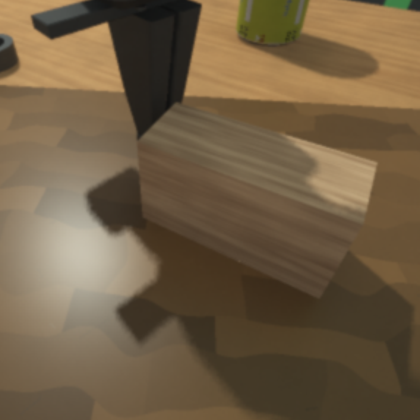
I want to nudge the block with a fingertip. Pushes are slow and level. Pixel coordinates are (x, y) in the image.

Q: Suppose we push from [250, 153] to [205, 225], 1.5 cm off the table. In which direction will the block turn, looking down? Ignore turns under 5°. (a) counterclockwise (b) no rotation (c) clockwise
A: a
